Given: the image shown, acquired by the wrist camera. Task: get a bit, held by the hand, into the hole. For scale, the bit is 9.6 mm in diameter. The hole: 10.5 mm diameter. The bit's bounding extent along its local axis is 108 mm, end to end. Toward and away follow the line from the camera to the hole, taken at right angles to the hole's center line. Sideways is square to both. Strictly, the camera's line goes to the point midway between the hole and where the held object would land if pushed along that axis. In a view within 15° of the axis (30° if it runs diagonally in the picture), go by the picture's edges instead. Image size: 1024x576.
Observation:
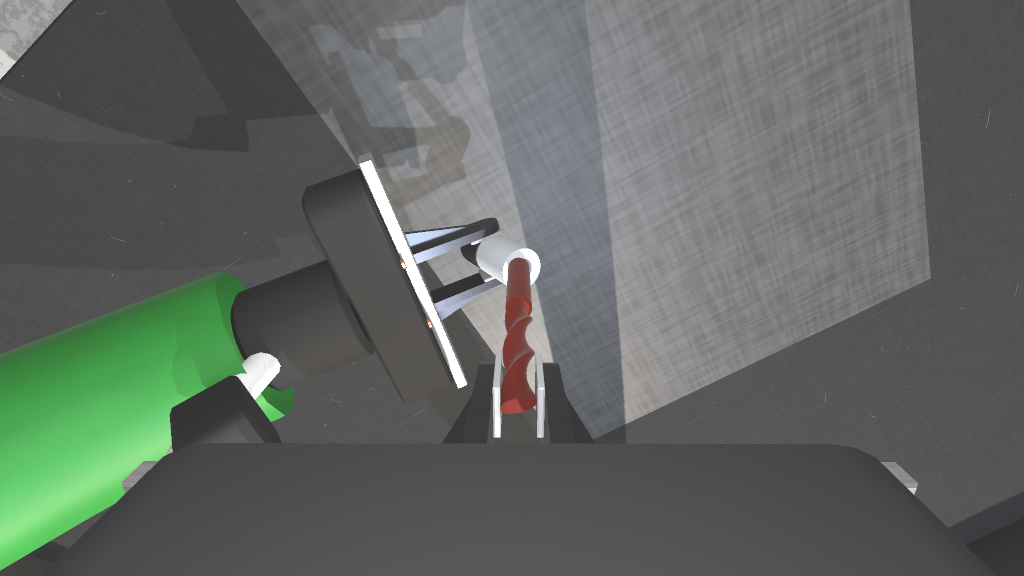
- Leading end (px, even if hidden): (518,267)
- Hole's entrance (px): (521,269)
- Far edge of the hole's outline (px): (530,273)
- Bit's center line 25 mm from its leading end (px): (518,286)
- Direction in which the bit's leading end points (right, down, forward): [0.00, -0.34, 0.94]
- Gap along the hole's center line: 2 mm
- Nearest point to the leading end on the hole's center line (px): (524,270)
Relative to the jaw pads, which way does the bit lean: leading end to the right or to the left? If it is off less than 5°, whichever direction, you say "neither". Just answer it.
neither
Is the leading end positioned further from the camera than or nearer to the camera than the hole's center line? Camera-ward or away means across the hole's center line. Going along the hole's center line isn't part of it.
Nearer
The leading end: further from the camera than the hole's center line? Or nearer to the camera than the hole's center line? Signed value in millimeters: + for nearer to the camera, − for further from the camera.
4
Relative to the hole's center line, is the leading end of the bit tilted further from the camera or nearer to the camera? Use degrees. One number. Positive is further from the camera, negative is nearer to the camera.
25.7
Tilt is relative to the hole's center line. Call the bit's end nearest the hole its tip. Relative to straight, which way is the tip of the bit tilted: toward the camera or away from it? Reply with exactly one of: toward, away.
away
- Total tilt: 29.8°
